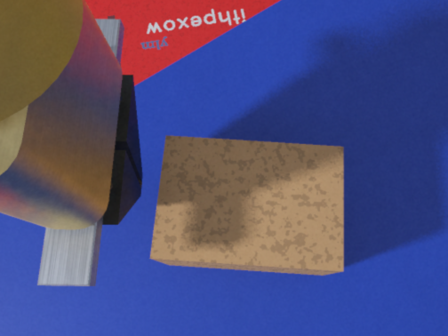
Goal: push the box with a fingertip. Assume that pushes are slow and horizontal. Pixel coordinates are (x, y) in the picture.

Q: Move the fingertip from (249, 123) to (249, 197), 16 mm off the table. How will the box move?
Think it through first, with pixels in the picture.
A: In the picture, it goes mostly down.
The center of mass is at (249, 210).
The push's line passes through the center of mass.
Pushing down, through the center of mass, slides it with almost no turn.
Answer: It slides along with almost no turn.
